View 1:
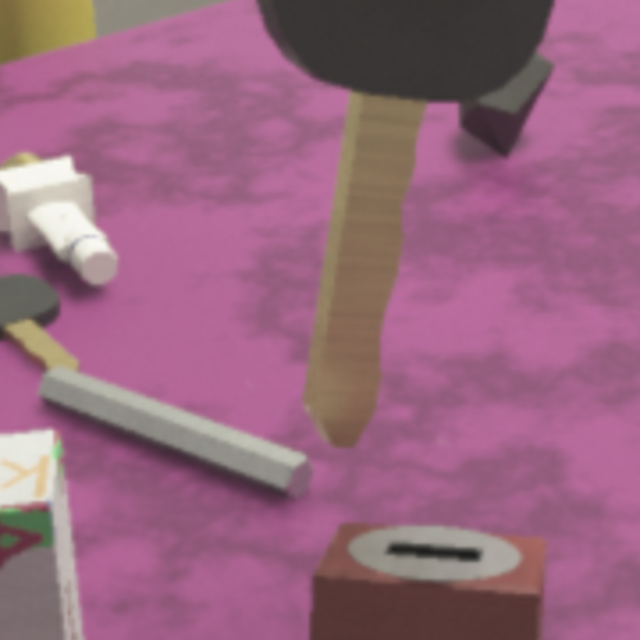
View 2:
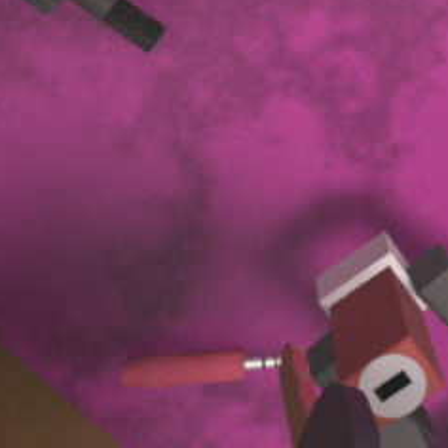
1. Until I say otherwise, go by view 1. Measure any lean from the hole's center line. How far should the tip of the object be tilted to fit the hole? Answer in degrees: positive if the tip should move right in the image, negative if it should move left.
+6°
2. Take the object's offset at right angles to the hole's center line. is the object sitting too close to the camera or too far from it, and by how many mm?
too far from the camera, 19.0 mm
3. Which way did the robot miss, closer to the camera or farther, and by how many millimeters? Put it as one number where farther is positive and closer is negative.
+19.0 mm
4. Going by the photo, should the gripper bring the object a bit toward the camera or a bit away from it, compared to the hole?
A bit toward the camera, 19.0 mm.
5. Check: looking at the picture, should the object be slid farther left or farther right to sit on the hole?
Farther right
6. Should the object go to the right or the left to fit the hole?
It should go to the right.
